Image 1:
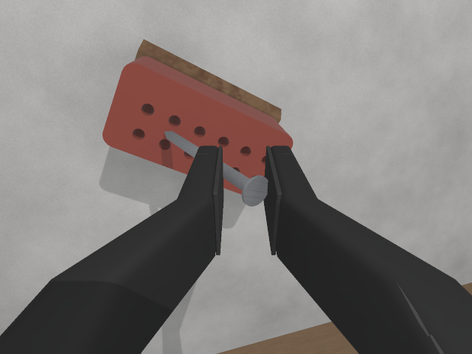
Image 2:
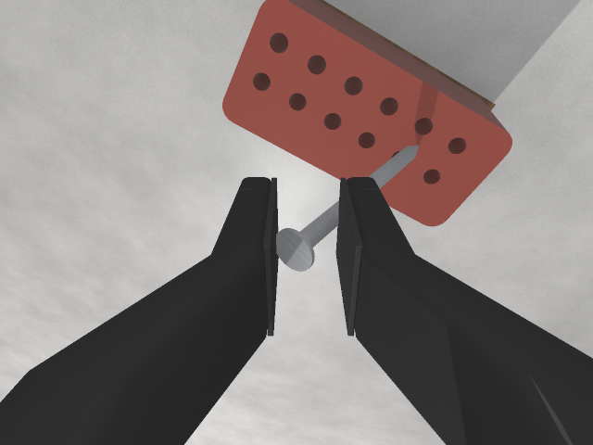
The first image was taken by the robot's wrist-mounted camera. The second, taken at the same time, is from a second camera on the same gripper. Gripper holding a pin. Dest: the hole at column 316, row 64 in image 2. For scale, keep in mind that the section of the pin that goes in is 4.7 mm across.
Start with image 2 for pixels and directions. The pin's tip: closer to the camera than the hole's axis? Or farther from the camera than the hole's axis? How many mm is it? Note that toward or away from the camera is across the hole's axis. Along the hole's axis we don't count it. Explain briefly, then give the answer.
Image 2: tip at (417, 146), hole at (316, 64)
Image 1: tip at (164, 131), hole at (234, 171)
Let g be the gap along the axis, d the offset away from image 2's camera, and s the offset to the right in image 2
s ≈ 31.4 mm
In image 2 it looks 8.5 mm out along the axis: 0.23 g + 0.84 d - 0.5 s = 8.5
In image 1 it looks -29.0 mm out along the axis: 0.47 g - 0.87 d - 0.13 s = -29.0
Solving: g = 0.2 mm, d = 28.8 mm
Answer: Farther, 28.8 mm
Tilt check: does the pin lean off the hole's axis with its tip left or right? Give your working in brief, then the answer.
Tip at (417, 146)
50 mm back along its center line: (341, 210)
If it were straight, that would be at (440, 230)
The difference has a component of 97.9 px left
At about 4.25 px/mm, that's 97.9 / 4.25 = 23.0 mm
Its back end leans asin(23.0 / 50) = 27° that way, so its tip points right
Answer: Right
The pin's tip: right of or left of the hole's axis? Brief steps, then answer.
Tip at (417, 146), hole at (316, 64)
Gap along the axis ≈ 0.3 mm
Pushed straight in, it lands at (417, 145)
Its miss has a component of 99.0 px right
Scale that way ≈ 3.15 px/mm
Offset = 99.0 / 3.15 = 31.4 mm
Answer: Right
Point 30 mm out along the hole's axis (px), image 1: (243, 201)
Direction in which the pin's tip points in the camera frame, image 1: [-0.59, -0.38, 0.72]
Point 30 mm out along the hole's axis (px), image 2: (304, 91)
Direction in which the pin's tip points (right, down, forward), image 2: [0.59, -0.45, 0.67]
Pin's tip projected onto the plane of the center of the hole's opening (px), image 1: (165, 131)
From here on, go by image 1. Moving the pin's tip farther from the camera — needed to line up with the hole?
Yes
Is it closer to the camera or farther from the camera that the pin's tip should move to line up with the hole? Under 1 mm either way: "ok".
Farther
